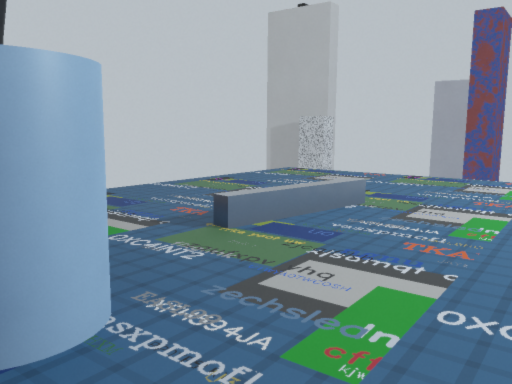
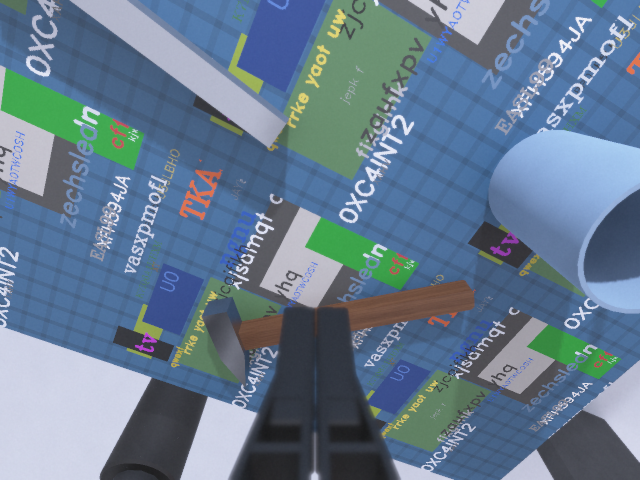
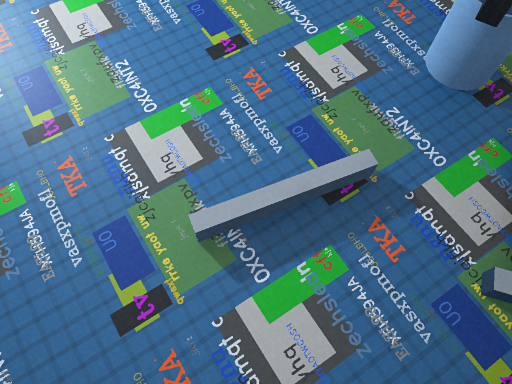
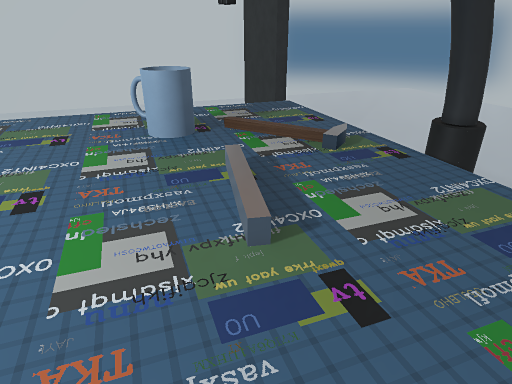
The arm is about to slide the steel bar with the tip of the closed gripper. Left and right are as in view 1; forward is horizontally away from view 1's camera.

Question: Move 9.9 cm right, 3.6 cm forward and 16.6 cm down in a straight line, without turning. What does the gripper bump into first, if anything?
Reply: Nothing
